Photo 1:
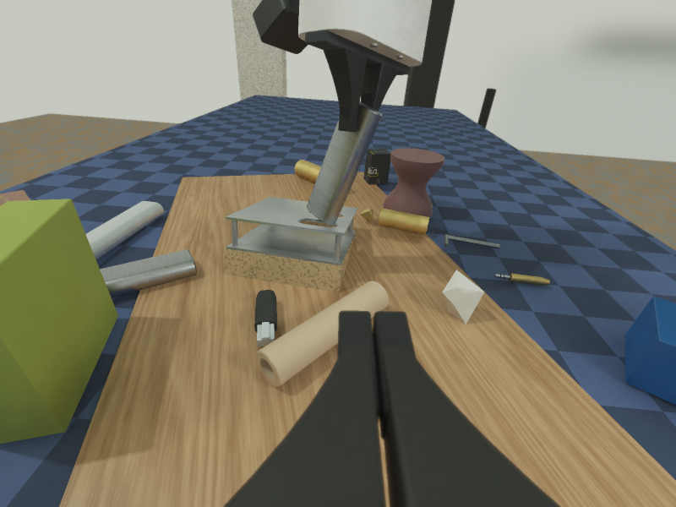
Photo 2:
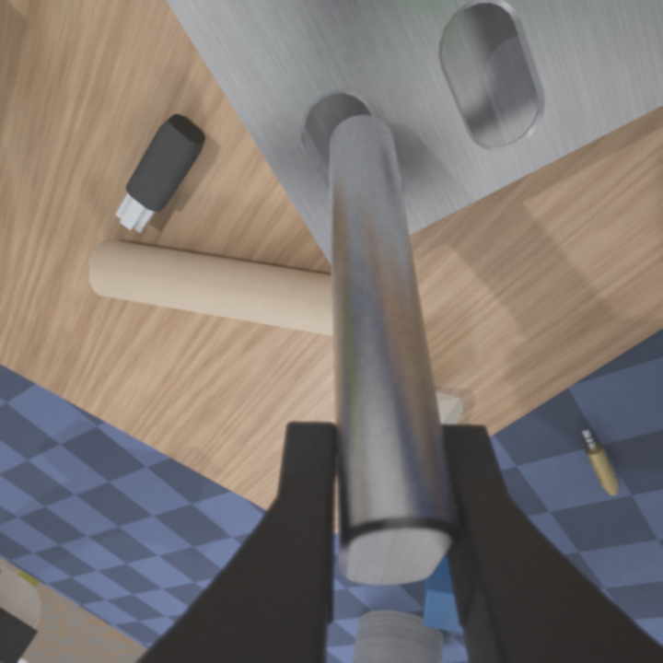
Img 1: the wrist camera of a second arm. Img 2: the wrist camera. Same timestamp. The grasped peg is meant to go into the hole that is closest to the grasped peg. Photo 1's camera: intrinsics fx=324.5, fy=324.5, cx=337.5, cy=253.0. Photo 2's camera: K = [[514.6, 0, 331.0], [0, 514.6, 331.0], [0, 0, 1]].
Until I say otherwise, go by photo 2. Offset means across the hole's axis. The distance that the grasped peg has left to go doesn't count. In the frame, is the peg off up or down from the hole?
down

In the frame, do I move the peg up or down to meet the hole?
up

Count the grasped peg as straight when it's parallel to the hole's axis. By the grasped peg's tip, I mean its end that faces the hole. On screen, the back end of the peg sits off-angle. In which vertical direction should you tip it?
Up

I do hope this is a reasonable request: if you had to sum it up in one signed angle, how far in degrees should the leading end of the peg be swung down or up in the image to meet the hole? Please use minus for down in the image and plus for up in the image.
-20°

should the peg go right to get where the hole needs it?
no

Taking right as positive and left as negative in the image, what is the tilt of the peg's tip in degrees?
-2°

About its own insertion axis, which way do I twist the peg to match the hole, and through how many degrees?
Counterclockwise, through 30 degrees.

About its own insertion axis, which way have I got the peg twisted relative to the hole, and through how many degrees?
Clockwise, through 30 degrees.

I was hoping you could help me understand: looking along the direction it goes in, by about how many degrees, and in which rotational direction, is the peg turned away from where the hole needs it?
30° clockwise
